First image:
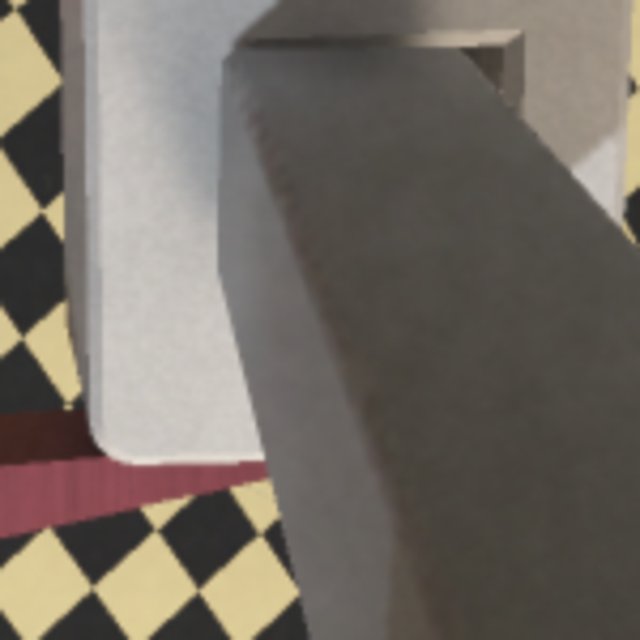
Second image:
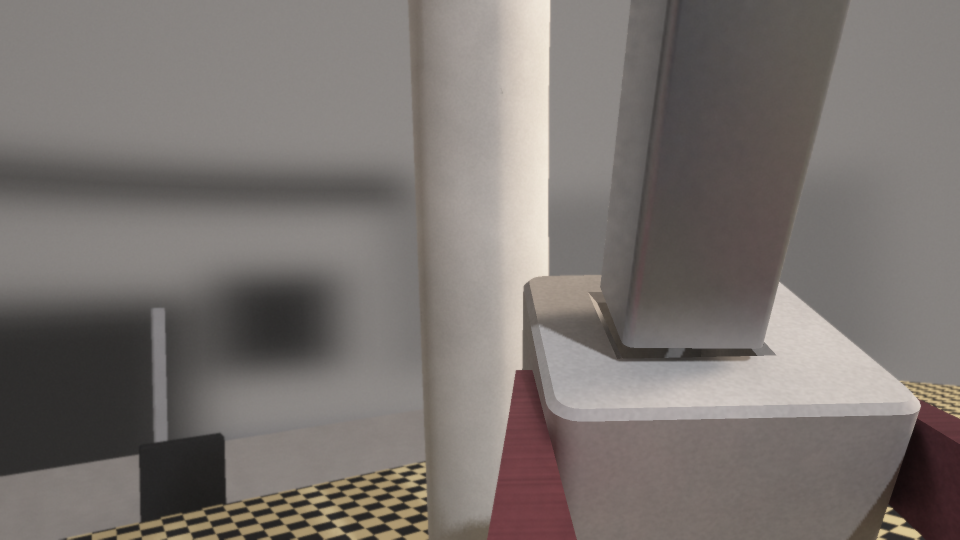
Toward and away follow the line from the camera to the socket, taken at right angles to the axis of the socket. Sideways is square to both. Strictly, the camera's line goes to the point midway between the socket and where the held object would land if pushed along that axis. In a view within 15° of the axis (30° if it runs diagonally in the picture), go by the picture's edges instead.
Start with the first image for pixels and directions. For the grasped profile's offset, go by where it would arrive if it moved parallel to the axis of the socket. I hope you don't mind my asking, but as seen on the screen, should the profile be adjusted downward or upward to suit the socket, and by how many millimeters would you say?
Downward, 1 mm
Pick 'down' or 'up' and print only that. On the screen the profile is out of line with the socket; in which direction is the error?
up
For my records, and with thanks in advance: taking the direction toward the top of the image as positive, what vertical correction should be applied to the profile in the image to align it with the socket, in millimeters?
-1 mm
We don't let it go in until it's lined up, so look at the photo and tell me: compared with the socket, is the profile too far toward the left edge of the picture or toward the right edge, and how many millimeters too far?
Toward the left edge, 4 mm
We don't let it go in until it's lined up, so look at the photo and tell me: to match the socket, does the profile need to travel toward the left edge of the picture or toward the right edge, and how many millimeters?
Toward the right edge, 4 mm
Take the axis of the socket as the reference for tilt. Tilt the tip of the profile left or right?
Left
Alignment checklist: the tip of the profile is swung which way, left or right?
right
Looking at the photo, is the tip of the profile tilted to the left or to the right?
To the right.
